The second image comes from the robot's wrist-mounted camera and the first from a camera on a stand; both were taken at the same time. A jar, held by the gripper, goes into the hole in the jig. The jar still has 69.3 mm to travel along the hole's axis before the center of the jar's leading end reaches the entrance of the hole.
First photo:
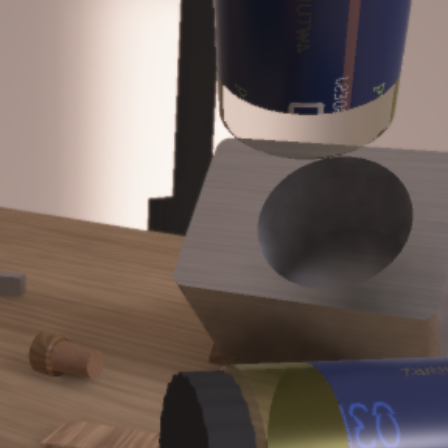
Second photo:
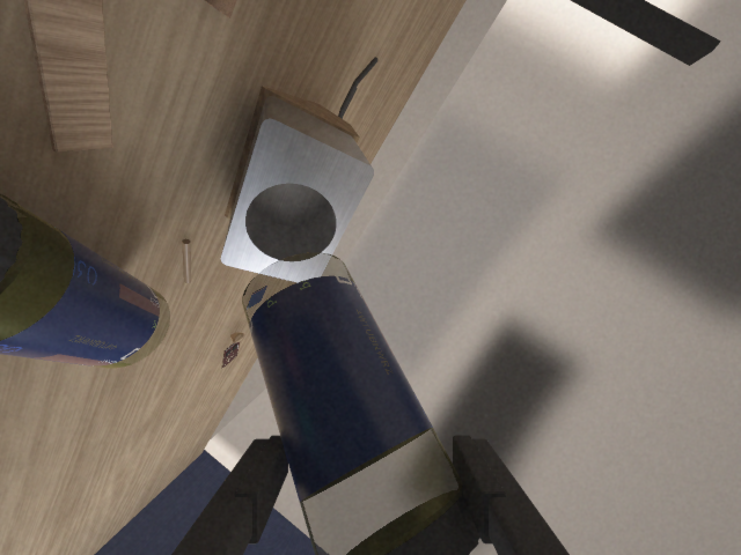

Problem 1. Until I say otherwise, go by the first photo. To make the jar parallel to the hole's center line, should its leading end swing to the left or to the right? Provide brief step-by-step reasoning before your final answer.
Leading end at (305, 110)
30 mm back along its center line: (310, 25)
If it were straight, that would be at (289, 45)
The difference has a component of 24.9 px to the right
At about 3.31 px/mm, that's 24.9 / 3.31 = 7.5 mm
Its rear end leans asin(7.5 / 30) = 14° that way, so its leading end points to the left
So: Right

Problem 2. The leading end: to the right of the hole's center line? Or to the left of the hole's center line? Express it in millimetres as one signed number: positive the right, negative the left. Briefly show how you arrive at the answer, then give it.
Leading end at (305, 110), hole at (333, 220)
Gap along the axis ≈ 69.3 mm
Pushed straight in, it lands at (332, 220)
Its miss has a component of 0.2 px to the left
Scale that way ≈ 2.46 px/mm
Offset = 0.2 / 2.46 = 0.1 mm
So: -0.1

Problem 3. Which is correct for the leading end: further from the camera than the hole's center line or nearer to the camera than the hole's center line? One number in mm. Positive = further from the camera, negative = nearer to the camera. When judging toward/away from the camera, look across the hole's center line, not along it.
0.0

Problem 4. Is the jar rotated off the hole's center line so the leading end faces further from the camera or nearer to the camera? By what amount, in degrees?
Nearer, 15°

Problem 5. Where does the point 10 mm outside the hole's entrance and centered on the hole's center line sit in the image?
(329, 207)

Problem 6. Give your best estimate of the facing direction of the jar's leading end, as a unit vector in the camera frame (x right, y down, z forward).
[0.06, 0.63, 0.77]

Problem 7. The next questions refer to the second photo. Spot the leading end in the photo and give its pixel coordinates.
(297, 287)

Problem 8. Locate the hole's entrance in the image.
(292, 225)

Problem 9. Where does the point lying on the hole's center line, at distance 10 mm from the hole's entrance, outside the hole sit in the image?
(293, 233)

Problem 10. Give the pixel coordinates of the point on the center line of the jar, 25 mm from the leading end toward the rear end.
(312, 324)

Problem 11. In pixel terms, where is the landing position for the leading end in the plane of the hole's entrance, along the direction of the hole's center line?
(292, 225)
